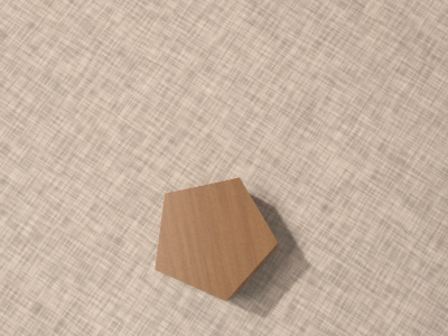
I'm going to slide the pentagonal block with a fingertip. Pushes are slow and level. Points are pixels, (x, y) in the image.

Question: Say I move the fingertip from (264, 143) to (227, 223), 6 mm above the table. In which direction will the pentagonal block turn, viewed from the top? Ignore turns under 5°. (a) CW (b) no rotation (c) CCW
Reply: b
